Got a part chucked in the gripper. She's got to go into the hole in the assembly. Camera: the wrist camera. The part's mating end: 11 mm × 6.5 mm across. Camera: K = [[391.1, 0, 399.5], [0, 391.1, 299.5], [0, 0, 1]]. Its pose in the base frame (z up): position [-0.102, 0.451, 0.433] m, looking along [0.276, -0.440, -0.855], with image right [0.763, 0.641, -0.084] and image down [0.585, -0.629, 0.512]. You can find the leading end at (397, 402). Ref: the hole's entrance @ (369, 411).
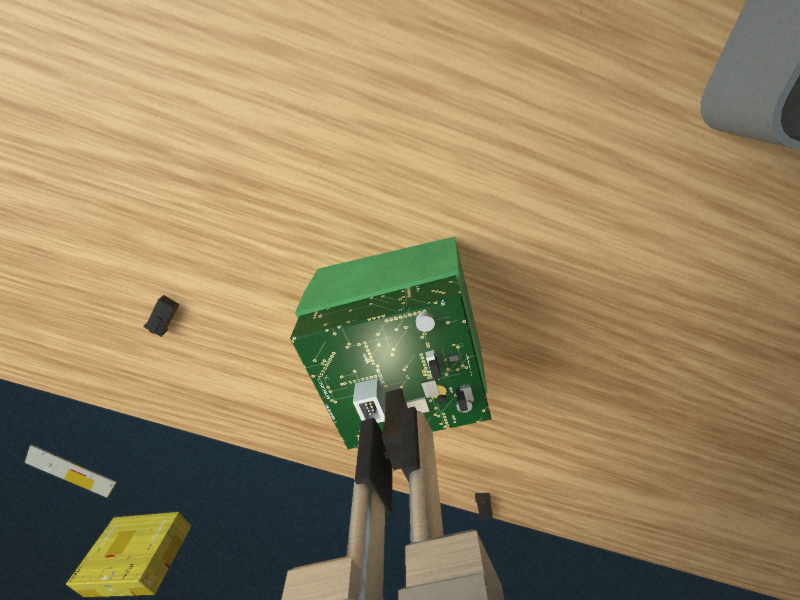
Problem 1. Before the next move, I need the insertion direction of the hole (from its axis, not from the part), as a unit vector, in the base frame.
[-0.05, -0.08, -1.00]
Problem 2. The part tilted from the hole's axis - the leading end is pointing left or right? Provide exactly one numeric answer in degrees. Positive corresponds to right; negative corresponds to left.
0
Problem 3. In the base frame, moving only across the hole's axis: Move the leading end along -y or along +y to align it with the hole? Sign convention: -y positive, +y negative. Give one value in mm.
26.1
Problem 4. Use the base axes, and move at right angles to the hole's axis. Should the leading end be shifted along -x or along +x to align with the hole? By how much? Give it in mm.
6.1 mm +x
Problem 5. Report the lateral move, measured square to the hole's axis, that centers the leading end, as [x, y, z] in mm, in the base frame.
[6.1, -26.1, 1.8]
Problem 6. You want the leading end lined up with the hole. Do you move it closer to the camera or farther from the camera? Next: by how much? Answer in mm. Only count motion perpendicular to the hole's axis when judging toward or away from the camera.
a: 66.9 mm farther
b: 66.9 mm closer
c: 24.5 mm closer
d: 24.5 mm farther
d
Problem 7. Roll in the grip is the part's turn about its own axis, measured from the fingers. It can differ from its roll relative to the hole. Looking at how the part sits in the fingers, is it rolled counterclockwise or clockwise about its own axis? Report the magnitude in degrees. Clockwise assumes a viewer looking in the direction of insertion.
4° clockwise
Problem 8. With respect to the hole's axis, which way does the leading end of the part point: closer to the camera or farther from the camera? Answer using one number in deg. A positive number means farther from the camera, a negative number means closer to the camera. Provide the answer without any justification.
11
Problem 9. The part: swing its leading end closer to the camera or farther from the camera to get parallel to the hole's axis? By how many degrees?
11° closer
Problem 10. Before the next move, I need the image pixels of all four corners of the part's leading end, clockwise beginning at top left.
(384, 392), (401, 387), (409, 412), (393, 416)
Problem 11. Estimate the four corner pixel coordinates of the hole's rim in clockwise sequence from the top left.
(358, 403), (373, 400), (381, 418), (366, 422)
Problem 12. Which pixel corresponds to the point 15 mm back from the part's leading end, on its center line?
(398, 427)
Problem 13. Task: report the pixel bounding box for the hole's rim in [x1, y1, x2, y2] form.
[358, 400, 381, 422]
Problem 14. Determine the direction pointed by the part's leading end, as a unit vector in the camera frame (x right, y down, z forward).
[-0.02, -0.31, 0.95]
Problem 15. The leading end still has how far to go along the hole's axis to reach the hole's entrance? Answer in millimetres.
19.2 mm
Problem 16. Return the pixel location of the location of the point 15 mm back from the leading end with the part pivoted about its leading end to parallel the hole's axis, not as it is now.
(397, 434)
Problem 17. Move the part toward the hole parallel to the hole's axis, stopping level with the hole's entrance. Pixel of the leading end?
(397, 369)
